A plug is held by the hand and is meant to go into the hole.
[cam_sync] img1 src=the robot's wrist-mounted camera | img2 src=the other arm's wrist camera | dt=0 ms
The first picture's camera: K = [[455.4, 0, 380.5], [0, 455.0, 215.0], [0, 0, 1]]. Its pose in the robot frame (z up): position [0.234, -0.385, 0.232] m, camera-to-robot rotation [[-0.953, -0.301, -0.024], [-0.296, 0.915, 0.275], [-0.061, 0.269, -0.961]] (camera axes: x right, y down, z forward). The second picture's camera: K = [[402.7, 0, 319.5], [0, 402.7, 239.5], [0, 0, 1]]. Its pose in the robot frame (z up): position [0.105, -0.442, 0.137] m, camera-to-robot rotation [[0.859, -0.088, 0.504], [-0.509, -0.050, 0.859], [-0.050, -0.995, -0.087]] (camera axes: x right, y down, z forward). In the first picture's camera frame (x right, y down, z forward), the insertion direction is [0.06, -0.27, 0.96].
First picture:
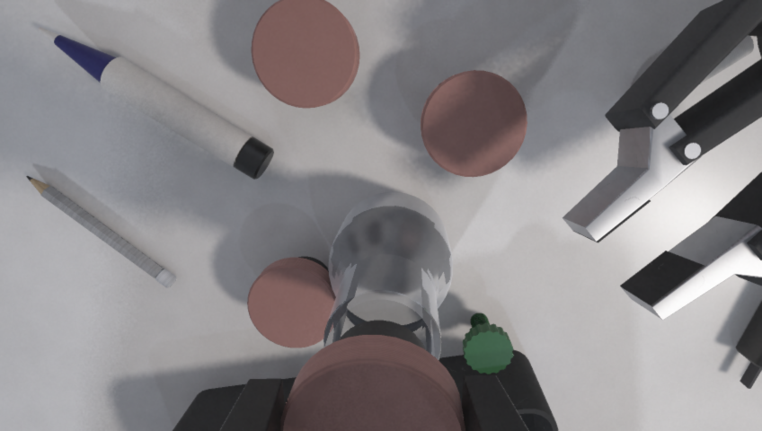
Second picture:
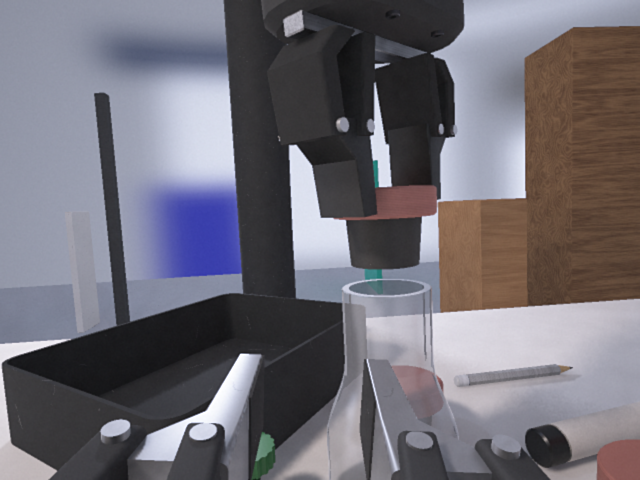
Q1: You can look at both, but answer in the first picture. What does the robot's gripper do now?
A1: It's lined up and straight, so guide it straight in.
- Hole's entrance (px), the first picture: (382, 344)
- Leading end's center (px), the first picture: (380, 363)
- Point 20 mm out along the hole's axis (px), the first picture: (377, 382)
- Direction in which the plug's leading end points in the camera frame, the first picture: [0.06, -0.27, 0.96]
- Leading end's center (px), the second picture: (384, 263)
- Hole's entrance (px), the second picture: (385, 287)
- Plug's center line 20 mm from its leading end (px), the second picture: (383, 218)
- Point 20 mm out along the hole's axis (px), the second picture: (384, 241)
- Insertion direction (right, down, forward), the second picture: [0.05, 0.99, 0.09]
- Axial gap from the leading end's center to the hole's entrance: 10.3 mm
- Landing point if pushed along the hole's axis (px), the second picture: (385, 286)
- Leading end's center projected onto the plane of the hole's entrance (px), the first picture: (382, 345)
